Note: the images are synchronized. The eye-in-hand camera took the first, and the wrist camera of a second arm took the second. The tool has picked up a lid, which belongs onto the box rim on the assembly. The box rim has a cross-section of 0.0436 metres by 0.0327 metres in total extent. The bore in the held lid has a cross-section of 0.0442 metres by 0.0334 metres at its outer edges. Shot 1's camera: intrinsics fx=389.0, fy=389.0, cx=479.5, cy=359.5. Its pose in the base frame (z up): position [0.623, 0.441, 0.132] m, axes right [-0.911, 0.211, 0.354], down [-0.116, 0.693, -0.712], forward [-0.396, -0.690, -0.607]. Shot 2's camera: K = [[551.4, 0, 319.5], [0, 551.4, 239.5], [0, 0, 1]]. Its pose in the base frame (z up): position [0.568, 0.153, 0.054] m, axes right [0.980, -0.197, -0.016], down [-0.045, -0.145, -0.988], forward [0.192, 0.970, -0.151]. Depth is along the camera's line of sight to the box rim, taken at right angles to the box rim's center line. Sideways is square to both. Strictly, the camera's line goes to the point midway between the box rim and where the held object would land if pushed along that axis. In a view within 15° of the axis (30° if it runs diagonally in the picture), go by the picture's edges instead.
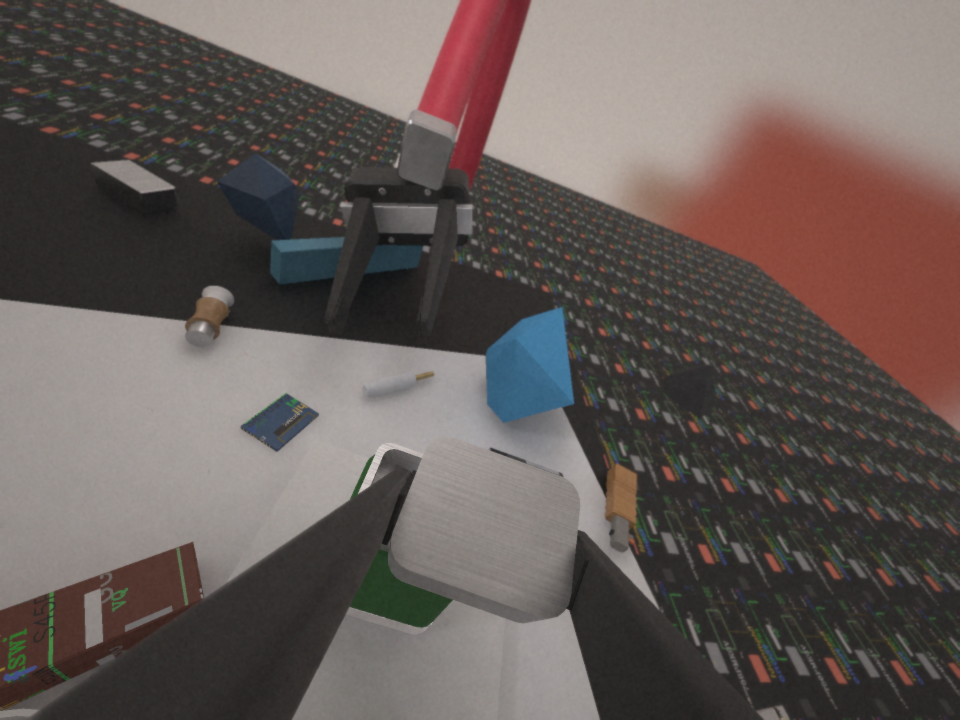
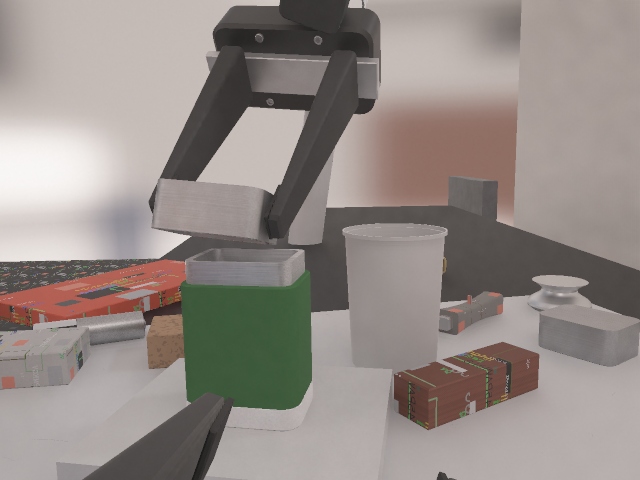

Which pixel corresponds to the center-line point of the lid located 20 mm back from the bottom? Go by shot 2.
x=221, y=191
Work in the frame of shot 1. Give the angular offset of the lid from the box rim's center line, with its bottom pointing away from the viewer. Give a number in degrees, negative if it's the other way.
15
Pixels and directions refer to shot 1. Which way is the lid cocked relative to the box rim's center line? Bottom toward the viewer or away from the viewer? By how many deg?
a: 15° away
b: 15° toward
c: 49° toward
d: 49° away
a
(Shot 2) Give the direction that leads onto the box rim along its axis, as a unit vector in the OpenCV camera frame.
[0.02, 0.99, 0.15]
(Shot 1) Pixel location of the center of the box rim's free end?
x=427, y=498
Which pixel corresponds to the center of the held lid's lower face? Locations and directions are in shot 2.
x=215, y=236
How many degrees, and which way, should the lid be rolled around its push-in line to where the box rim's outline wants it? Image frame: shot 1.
3° counterclockwise.
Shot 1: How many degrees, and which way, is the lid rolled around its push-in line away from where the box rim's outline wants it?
3° clockwise.
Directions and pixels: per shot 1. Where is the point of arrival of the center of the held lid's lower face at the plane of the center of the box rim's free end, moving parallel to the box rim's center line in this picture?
x=470, y=543
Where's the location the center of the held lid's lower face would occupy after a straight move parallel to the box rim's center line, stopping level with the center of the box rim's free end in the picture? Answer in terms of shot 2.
x=216, y=250
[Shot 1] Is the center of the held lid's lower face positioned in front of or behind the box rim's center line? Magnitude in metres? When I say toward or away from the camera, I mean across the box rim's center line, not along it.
In front, 0.0038 m
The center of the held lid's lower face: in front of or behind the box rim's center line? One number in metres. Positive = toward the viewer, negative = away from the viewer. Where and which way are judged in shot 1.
0.0038
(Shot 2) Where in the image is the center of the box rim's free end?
x=247, y=255
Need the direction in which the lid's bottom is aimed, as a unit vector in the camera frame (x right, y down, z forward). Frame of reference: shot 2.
[-0.12, 0.99, -0.06]
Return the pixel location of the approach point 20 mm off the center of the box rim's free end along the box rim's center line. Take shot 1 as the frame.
x=445, y=465
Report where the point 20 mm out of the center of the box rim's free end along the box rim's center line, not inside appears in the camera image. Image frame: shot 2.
x=245, y=206
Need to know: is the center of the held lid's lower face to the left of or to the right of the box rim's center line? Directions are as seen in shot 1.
Right
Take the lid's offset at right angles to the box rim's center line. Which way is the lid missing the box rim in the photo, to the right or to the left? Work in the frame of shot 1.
It's missing it to the right.
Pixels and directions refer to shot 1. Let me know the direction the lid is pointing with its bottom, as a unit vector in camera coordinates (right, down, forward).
[-0.22, 0.58, 0.78]
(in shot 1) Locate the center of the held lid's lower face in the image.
x=476, y=535
